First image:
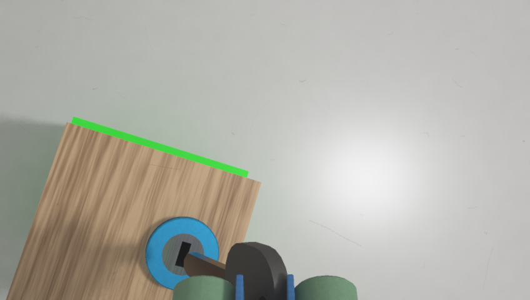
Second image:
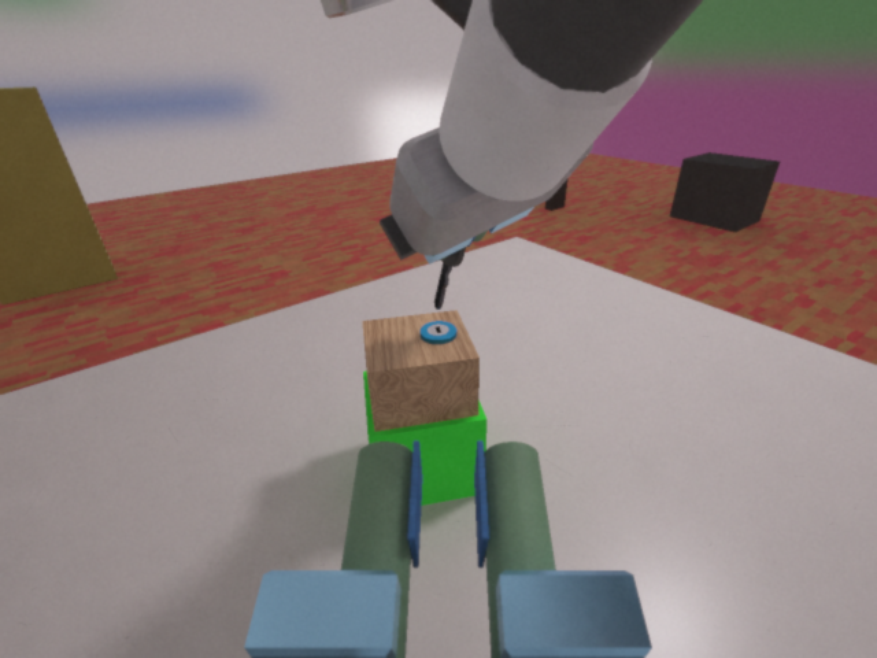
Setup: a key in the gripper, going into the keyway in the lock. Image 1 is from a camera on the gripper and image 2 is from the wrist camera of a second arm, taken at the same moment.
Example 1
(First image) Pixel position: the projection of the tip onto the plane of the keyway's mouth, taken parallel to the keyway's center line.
(183,254)
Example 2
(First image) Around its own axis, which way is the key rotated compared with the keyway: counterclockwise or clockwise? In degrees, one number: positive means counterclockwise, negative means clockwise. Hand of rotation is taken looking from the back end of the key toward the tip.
17
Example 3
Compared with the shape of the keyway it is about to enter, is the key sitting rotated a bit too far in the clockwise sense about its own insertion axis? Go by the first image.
No
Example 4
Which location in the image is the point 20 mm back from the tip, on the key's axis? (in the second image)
(444,278)
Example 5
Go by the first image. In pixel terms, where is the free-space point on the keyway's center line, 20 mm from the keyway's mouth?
(189,266)
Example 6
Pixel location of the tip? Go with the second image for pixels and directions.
(437,308)
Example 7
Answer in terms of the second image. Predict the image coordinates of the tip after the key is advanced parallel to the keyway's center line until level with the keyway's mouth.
(438,329)
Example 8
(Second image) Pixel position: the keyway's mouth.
(438,329)
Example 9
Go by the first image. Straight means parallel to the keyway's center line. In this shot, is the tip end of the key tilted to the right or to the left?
It's tilted to the left.
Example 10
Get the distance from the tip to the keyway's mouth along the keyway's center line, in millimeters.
15
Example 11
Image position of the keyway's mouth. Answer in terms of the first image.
(183,254)
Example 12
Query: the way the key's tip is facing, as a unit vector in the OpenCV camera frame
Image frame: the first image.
[-0.50, 0.01, 0.87]
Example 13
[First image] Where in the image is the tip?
(188,263)
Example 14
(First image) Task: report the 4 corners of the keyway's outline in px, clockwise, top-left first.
(182,241), (191,243), (184,267), (174,265)
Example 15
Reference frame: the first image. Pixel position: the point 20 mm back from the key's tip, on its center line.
(216,277)
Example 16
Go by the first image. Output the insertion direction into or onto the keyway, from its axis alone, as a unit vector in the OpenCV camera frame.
[-0.25, 0.02, 0.97]
